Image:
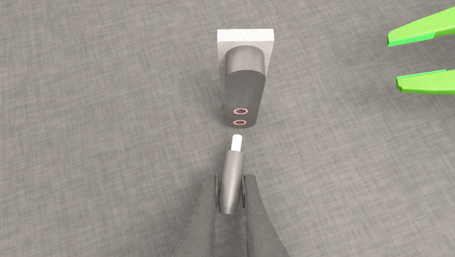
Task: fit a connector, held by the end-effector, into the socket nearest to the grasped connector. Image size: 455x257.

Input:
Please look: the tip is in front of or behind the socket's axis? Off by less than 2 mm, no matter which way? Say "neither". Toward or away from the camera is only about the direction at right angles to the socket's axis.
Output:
In front

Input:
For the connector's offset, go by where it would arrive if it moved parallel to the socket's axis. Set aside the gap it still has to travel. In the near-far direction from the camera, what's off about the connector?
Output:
It's too near the camera.

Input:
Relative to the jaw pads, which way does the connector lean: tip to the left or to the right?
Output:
Right
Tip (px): x=237, y=135
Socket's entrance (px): x=239, y=122
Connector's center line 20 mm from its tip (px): x=233, y=168
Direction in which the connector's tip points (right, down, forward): [0.14, -0.93, 0.33]
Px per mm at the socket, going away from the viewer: 0.6

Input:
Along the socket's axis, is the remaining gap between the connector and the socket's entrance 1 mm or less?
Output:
No
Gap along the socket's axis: 9 mm
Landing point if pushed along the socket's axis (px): x=237, y=120
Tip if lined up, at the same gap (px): x=240, y=136
